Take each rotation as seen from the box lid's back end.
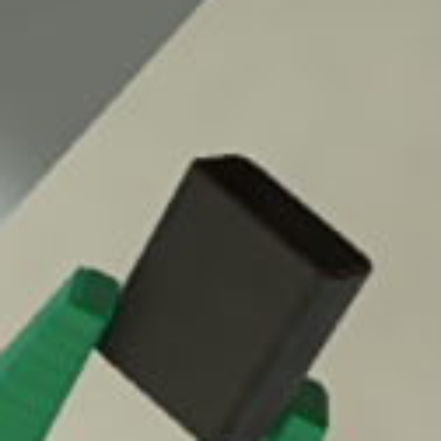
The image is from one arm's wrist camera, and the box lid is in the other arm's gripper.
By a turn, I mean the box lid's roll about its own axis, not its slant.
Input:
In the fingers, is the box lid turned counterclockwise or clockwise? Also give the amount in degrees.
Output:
counterclockwise, 31°
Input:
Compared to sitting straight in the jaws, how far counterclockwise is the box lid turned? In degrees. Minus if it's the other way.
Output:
31
